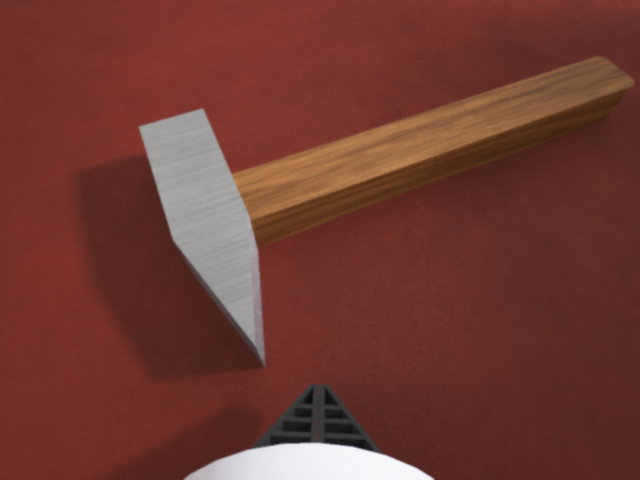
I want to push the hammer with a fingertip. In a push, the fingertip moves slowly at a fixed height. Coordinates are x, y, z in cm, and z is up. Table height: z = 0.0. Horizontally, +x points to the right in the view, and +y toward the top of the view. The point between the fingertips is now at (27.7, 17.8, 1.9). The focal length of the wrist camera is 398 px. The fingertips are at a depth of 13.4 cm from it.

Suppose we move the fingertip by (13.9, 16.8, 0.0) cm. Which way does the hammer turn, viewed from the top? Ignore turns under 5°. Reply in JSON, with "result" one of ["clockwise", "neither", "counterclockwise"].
{"result": "counterclockwise"}

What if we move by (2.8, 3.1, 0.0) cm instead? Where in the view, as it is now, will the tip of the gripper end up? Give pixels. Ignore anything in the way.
(392, 305)

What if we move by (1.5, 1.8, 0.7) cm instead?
(363, 335)

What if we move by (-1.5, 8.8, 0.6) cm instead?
(285, 178)
